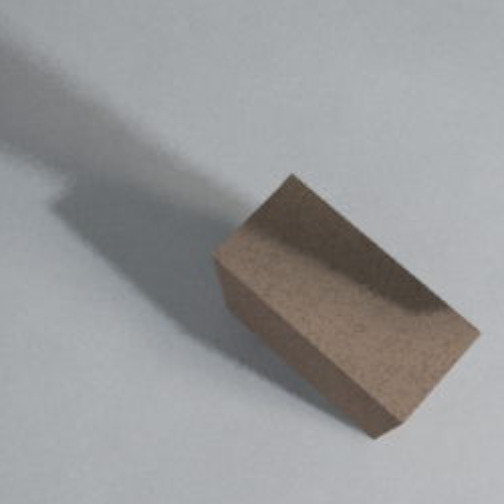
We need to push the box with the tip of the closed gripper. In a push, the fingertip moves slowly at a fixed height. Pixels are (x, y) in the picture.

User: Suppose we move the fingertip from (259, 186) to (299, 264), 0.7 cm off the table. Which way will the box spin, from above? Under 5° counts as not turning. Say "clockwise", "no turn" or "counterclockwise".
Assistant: no turn
